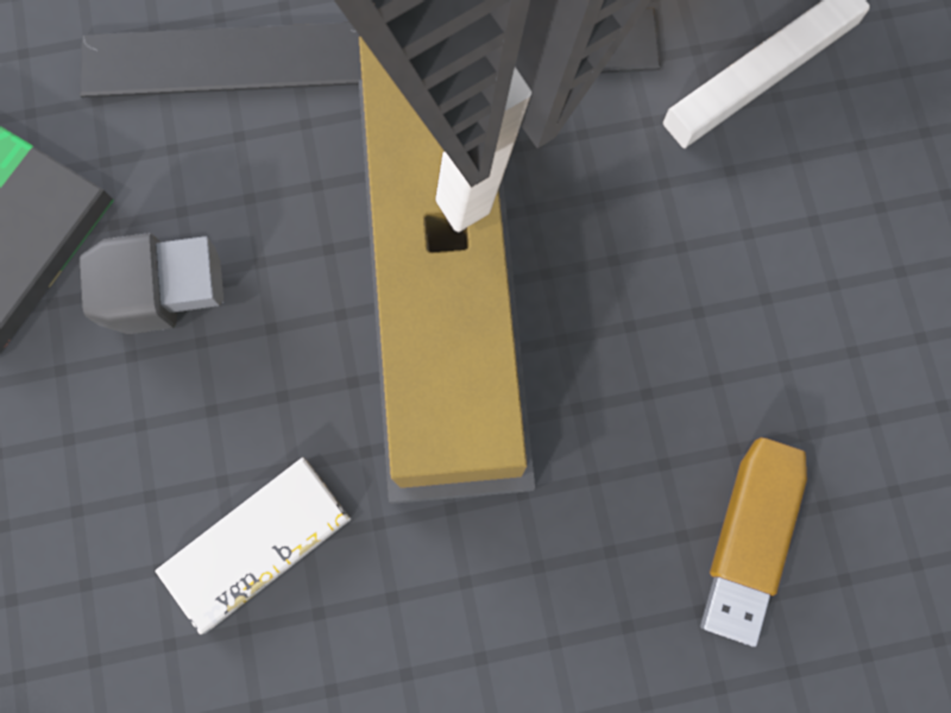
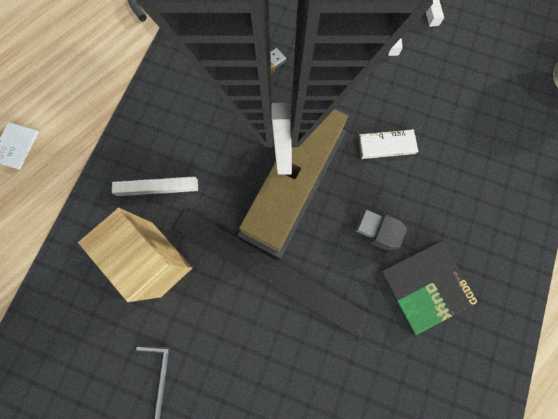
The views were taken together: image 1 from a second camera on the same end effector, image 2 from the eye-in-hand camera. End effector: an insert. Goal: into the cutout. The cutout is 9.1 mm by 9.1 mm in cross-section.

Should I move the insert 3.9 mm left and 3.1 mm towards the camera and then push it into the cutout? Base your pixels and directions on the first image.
Not yet. Swing the insert's back end 5° left and 4° away from the camera, pivoting on its lower end. Turn it 28° clockwise, as seen from its back end. Then make that move, and guide it straight in.
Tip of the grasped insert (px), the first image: [463, 204]
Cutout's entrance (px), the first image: [446, 231]
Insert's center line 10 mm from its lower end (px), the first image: [467, 189]
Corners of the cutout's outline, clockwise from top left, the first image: [424, 213], [466, 209], [469, 249], [427, 253]
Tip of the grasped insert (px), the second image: [284, 167]
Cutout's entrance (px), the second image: [291, 170]
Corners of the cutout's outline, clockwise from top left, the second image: [288, 161], [301, 167], [295, 179], [282, 173]
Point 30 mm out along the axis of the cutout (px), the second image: [294, 152]
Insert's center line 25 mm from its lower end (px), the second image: [283, 148]
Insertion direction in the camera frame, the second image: [0.00, 0.21, 0.98]
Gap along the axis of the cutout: 7.1 mm
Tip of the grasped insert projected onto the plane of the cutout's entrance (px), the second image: [284, 171]
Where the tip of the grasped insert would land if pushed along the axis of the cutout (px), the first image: [463, 217]
